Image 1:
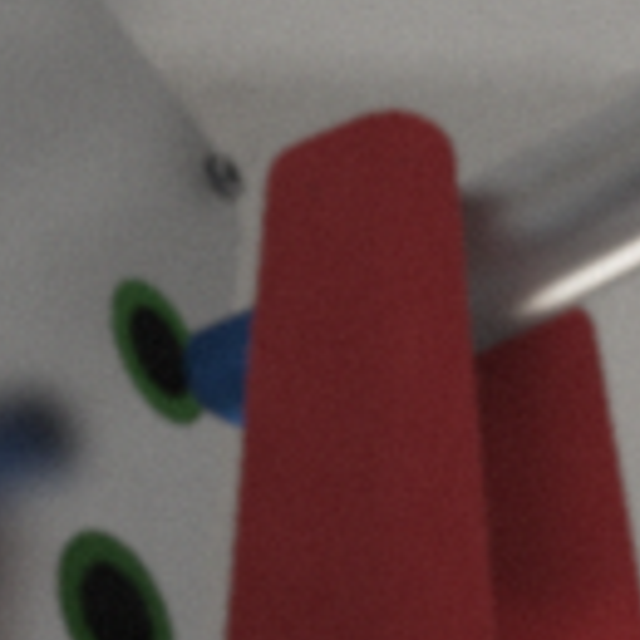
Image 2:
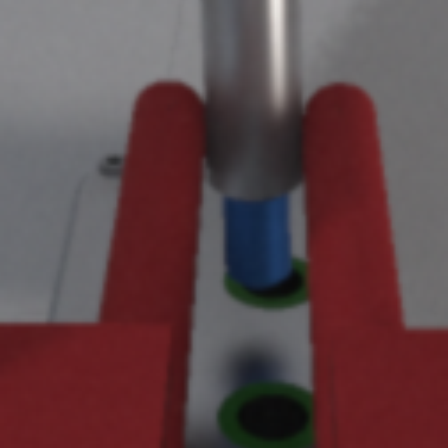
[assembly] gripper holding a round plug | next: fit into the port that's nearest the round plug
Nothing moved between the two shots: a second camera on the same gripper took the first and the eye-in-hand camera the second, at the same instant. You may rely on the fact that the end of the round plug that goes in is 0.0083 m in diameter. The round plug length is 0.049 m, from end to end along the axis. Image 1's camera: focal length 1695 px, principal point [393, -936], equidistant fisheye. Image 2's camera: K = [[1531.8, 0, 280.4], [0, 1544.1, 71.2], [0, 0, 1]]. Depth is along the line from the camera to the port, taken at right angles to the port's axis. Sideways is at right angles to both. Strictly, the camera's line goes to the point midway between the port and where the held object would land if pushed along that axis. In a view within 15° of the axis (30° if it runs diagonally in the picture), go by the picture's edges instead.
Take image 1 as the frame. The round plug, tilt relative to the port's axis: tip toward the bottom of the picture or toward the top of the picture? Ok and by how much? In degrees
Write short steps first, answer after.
Tip at [206, 384]
30 mm back along its center line: [574, 214]
If it were straight, that would be at [584, 235]
The difference has a component of 23.5 px toward the top of the picture
At about 13.85 px/mm, that's 23.5 / 13.85 = 1.7 mm
Its tail end leans asin(1.7 / 30) = 3° that way, so its tip points toward the bottom of the picture
So: Down, 3°

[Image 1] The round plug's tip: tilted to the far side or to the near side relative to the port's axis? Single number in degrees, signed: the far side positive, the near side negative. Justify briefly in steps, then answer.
If it were straight, the round plug would be seen about 64° from end-on
It's seen about 65° from end-on
Its tail end leans 65 - 64 = 1° to the far side, so its tip points to the near side
So: -1

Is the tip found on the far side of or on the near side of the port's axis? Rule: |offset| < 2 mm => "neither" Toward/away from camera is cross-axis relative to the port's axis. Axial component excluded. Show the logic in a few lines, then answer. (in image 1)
Image 1: tip at [206, 384], port at [159, 351]
Image 2: tip at [258, 275], port at [272, 280]
Let g be the gap along the axis, d the offset away from image 1's camera, and s the offset downward in image 1
s ≈ 3.7 mm
In image 1 it looks 2.2 mm out along the axis: 0.89 g + 0.45 d - 0.01 s = 2.2
In image 2 it looks -1.8 mm across the axis (right is positive): 0.61 d + 0.8 s = -1.8
Solving: g = 6.5 mm, d = -7.8 mm
So: Near side

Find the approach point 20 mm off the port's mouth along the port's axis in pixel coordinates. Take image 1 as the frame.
[386, 267]

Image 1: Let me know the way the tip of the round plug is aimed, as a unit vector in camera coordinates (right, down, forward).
[-0.84, 0.53, -0.05]

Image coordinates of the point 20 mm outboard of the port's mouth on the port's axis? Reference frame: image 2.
[275, 148]

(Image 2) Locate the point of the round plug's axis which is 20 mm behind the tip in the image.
[254, 132]

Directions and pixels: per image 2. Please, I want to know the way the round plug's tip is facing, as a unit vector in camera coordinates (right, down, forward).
[0.02, 0.91, 0.41]

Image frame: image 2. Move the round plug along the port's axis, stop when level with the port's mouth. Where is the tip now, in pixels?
[257, 317]

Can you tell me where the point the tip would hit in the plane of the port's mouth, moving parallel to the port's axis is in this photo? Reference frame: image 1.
[133, 408]
